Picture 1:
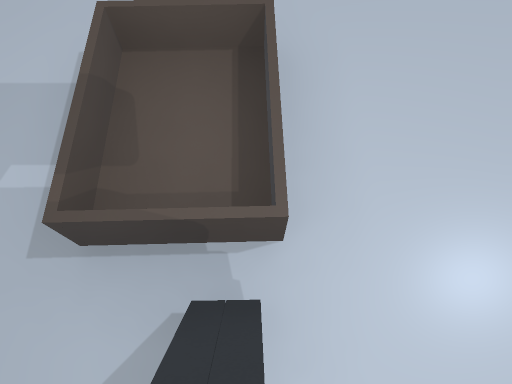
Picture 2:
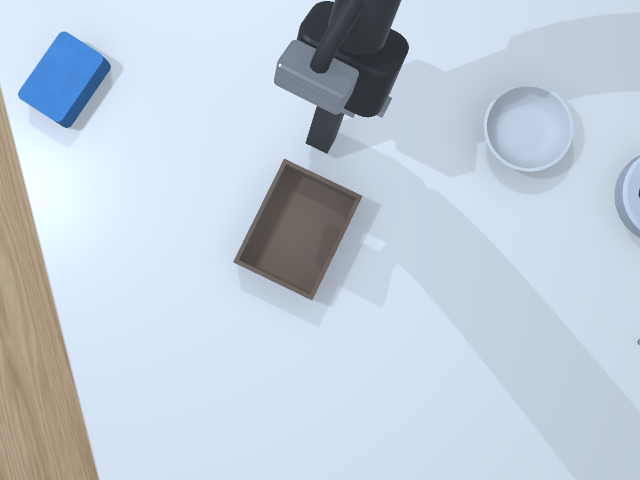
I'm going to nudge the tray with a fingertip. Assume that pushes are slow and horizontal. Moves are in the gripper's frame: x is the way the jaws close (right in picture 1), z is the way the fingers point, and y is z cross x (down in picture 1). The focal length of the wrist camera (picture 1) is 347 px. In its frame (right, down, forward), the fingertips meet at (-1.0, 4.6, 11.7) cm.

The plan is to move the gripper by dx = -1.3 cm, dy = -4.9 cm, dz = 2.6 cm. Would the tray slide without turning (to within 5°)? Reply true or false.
true
